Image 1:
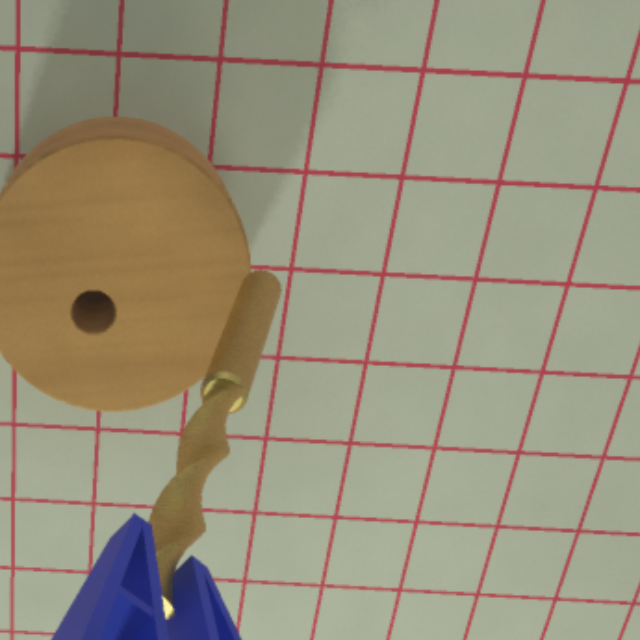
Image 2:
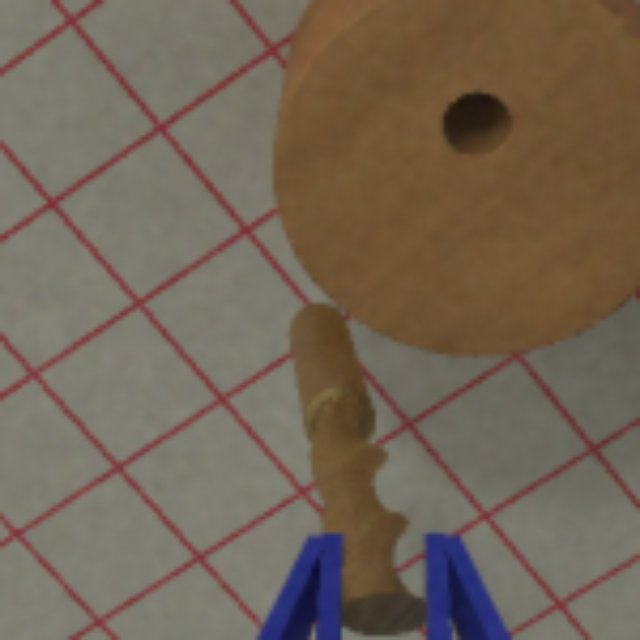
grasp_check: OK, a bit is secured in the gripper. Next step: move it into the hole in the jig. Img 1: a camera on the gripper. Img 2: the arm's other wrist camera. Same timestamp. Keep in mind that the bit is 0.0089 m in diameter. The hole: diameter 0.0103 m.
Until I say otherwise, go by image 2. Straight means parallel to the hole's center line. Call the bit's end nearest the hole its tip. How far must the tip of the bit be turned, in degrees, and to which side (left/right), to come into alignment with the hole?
6 degrees, right
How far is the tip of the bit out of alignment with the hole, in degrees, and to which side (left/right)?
6 degrees, left
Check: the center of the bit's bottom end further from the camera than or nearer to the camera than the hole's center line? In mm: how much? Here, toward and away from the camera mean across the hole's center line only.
Further, 29 mm
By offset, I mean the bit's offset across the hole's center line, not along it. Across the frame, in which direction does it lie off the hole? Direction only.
left
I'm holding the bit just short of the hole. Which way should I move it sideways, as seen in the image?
Right.
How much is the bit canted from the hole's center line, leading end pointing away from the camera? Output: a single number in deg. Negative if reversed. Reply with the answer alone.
16
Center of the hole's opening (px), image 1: (93, 312)
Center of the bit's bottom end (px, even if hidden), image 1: (261, 288)
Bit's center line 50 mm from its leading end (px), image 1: (221, 401)
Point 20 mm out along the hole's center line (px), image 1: (90, 339)
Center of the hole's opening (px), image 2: (477, 125)
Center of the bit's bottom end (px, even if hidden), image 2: (318, 331)
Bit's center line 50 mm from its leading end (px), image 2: (341, 429)
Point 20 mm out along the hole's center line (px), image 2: (485, 182)
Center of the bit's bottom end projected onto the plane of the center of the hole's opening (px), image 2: (320, 304)
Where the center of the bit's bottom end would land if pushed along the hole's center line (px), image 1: (257, 278)
